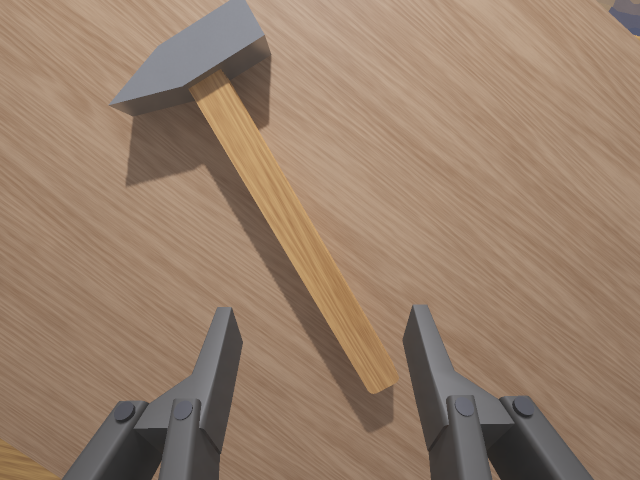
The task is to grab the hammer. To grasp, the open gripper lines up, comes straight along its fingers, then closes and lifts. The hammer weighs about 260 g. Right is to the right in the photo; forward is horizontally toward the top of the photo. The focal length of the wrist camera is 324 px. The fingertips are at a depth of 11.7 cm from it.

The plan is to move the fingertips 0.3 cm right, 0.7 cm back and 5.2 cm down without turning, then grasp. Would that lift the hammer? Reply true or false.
false

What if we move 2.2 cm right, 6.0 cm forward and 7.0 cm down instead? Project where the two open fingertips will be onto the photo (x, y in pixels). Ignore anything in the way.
[306, 173] and [416, 171]

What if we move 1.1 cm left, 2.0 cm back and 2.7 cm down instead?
[229, 346] and [364, 344]

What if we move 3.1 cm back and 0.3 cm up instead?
[238, 412] and [406, 410]

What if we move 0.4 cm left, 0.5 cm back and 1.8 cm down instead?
[240, 320] and [386, 318]
